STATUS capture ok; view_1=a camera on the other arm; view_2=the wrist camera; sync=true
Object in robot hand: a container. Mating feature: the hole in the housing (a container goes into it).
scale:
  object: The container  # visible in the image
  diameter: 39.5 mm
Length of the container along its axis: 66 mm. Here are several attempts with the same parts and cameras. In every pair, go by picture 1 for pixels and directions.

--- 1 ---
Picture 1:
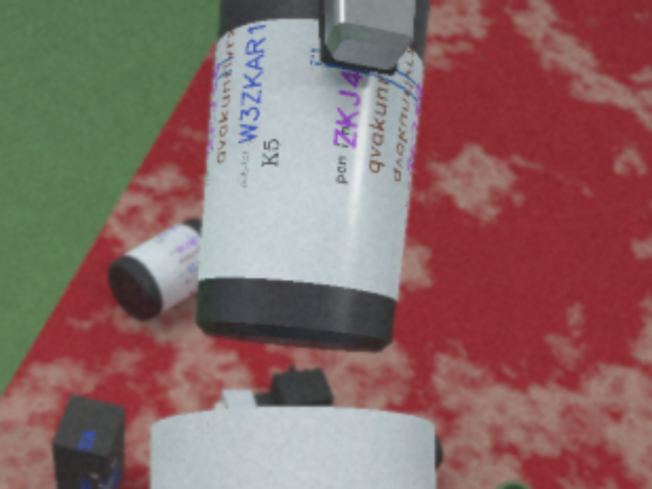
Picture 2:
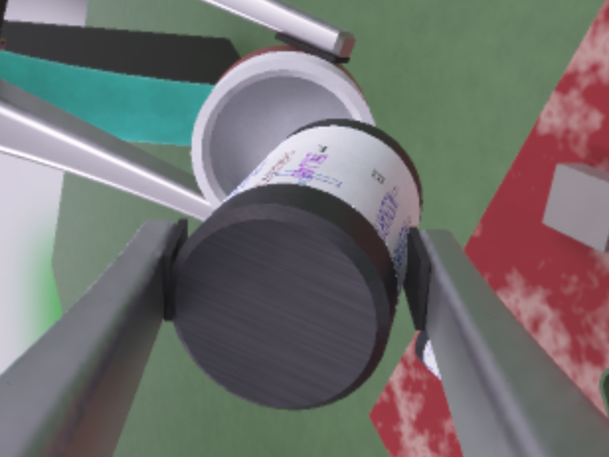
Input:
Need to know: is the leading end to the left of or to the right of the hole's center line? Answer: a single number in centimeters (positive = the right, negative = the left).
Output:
0.01

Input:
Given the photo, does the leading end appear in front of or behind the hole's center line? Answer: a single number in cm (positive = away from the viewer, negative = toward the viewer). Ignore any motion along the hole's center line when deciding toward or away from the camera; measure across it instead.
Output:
1.57

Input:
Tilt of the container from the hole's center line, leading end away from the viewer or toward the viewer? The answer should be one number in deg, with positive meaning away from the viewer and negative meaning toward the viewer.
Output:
12

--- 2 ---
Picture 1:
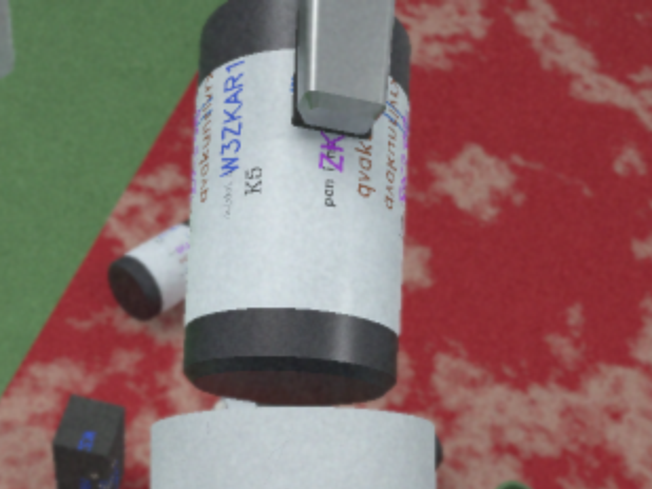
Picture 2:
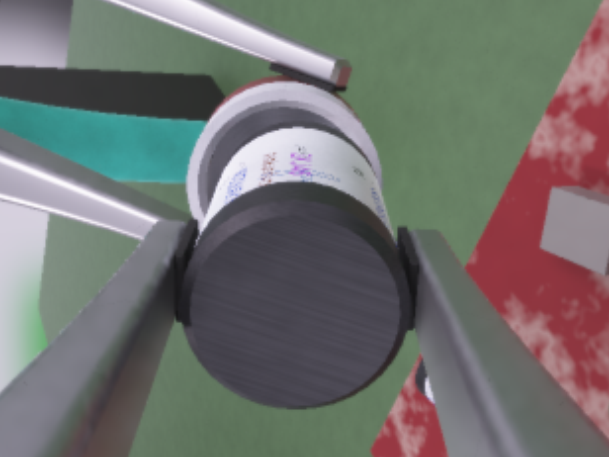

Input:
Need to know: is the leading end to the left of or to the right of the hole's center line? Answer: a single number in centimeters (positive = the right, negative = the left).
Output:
-0.06

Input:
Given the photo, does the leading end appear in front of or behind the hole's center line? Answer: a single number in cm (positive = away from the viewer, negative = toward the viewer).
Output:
0.34

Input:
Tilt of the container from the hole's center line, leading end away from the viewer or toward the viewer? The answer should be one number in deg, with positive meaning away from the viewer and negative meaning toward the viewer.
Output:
1

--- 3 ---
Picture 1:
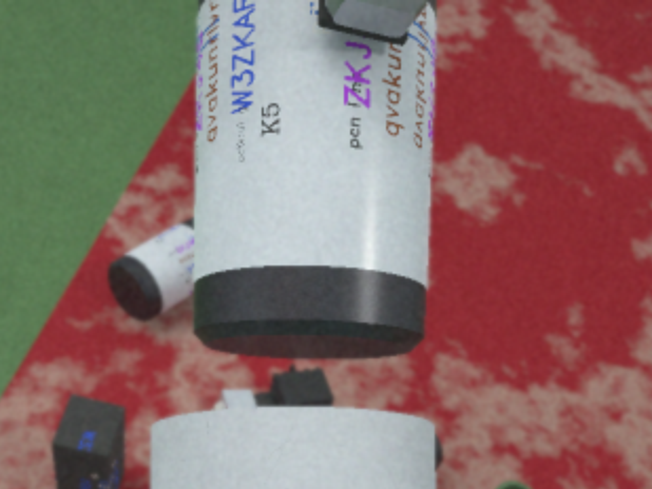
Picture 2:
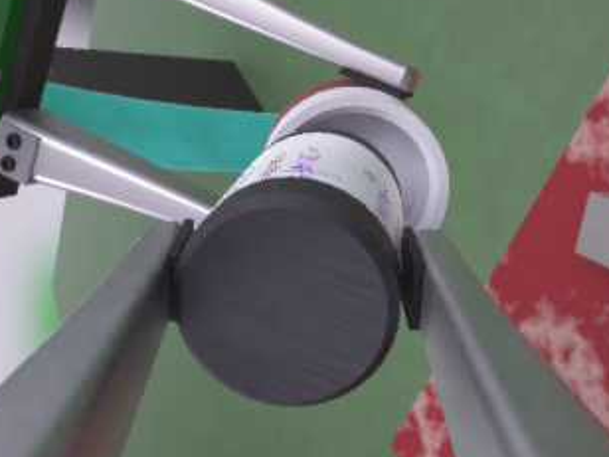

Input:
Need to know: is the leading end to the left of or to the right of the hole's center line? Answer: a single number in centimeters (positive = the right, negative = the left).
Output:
0.28

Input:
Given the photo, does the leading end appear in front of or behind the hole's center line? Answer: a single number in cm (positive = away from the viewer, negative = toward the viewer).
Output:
-0.78

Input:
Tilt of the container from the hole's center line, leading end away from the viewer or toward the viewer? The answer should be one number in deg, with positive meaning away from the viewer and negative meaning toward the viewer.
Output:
7

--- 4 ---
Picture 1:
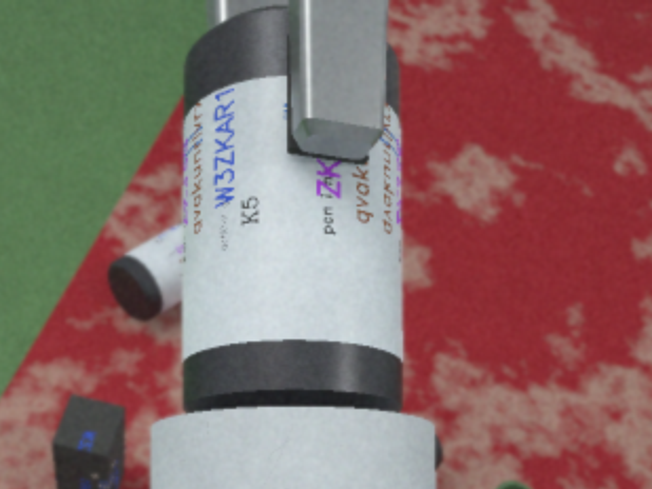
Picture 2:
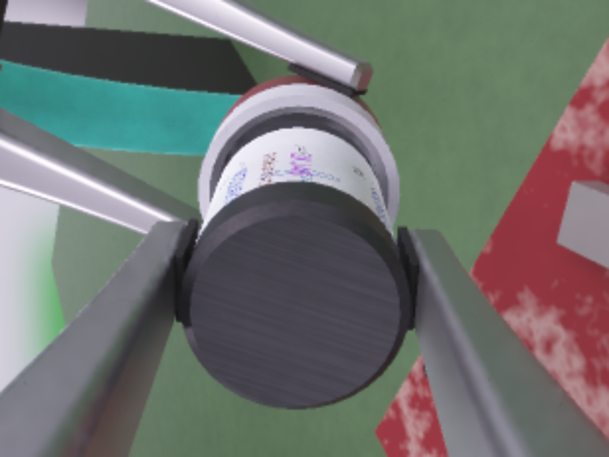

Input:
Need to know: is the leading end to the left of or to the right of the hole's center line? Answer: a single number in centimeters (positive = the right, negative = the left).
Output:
0.00

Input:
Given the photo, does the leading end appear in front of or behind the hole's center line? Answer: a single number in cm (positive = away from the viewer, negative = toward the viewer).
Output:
0.00

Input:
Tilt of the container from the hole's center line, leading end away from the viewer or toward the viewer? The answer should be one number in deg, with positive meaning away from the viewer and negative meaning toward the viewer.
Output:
0
